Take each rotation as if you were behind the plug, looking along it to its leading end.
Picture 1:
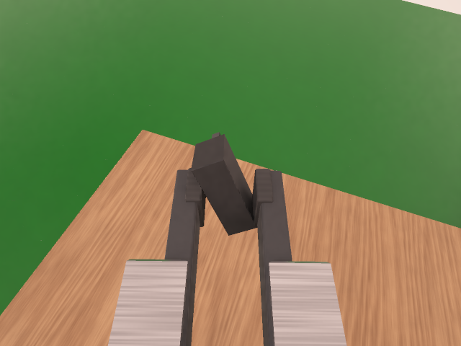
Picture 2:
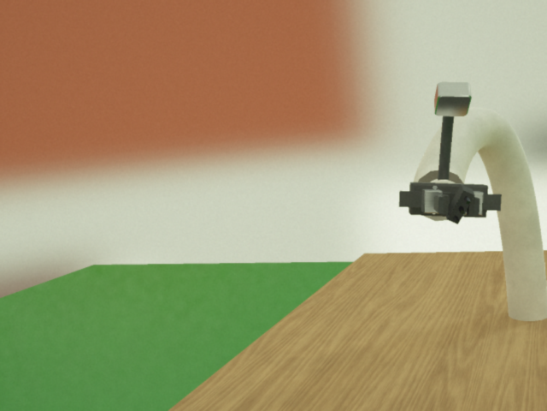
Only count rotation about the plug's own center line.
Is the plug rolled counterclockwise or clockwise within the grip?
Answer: Counterclockwise
